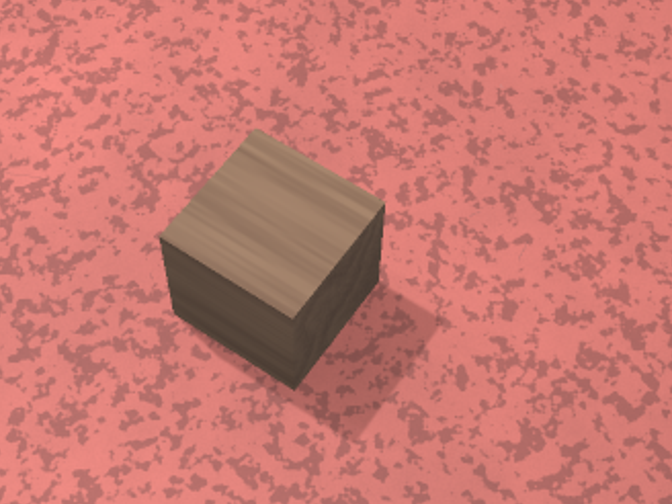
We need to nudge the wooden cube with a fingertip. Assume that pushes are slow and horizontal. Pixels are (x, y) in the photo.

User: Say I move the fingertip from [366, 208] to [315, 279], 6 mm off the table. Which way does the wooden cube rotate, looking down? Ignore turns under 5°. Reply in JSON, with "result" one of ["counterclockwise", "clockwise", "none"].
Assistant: {"result": "clockwise"}
